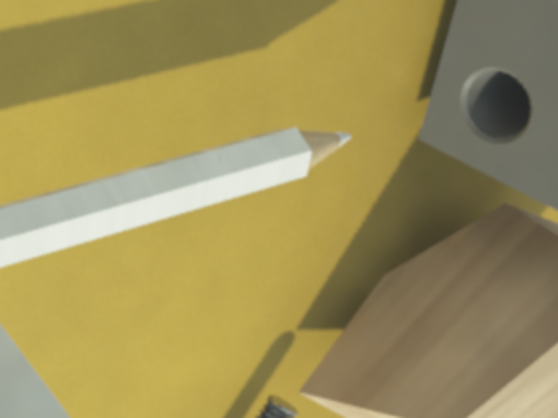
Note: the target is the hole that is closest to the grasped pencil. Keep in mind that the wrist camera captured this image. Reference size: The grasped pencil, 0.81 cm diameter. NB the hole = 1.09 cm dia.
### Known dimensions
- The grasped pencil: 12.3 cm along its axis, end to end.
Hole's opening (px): (494, 105)
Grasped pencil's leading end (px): (348, 136)
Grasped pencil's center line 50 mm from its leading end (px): (65, 217)
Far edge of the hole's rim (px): (465, 114)
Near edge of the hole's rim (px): (525, 97)
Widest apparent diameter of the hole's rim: 70 px
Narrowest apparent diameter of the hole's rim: 62 px
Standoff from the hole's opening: 30.2 mm
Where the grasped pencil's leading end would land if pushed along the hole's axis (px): (489, 95)
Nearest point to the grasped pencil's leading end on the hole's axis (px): (353, 147)
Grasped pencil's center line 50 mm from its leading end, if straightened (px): (65, 217)
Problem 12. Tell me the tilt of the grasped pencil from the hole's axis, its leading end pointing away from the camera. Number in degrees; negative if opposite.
0
